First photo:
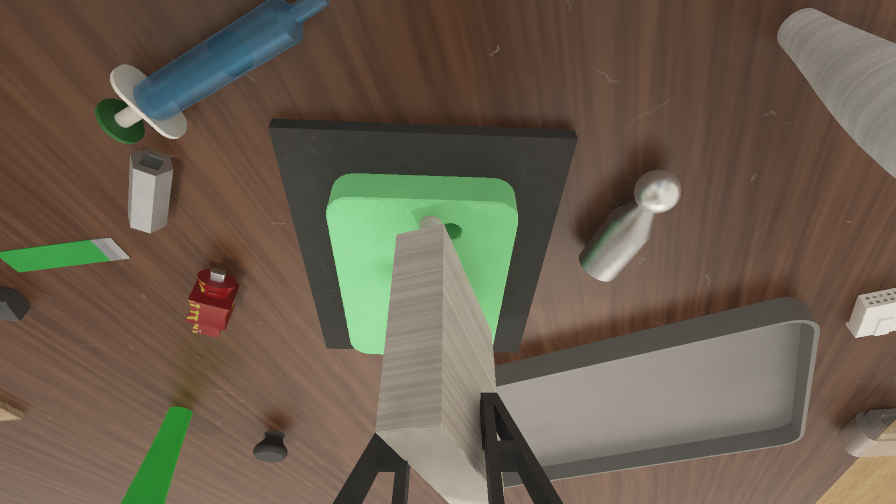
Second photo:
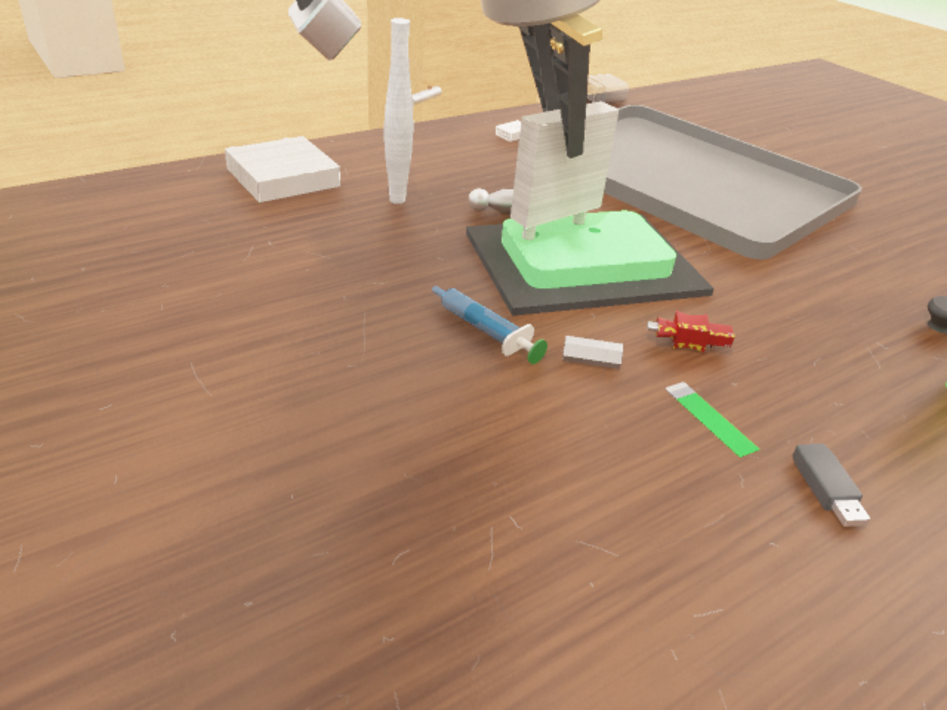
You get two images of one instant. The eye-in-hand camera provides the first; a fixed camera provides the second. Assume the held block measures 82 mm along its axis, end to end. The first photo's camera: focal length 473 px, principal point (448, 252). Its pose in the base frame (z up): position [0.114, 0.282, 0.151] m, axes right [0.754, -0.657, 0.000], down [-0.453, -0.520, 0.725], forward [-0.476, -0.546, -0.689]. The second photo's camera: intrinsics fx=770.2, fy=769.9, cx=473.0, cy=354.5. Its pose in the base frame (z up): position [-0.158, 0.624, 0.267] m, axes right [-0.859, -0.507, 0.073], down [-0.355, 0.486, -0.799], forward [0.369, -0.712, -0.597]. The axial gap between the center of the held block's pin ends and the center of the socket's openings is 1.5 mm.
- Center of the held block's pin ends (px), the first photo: (449, 262)
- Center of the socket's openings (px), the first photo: (447, 271)
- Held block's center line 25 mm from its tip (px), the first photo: (449, 312)
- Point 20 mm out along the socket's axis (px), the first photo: (447, 310)
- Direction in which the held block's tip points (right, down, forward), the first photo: [0.00, -0.72, 0.69]
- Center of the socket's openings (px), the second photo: (563, 231)
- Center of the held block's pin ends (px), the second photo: (553, 230)
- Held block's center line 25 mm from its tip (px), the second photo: (558, 197)
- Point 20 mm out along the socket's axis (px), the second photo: (568, 205)
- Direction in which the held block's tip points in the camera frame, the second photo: [-0.07, 0.80, 0.60]
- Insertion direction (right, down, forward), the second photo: [-0.07, 0.80, 0.60]
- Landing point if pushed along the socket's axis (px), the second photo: (553, 232)
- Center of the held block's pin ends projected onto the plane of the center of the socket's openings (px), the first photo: (449, 259)
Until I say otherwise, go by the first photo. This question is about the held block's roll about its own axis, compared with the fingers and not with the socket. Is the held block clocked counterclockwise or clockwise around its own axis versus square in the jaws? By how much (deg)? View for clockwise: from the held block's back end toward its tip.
18 degrees counterclockwise
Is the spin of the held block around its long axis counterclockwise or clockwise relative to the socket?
Counterclockwise
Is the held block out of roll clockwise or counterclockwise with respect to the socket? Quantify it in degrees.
20 degrees counterclockwise
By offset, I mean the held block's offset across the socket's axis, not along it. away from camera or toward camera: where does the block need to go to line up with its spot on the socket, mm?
away from camera, 7 mm
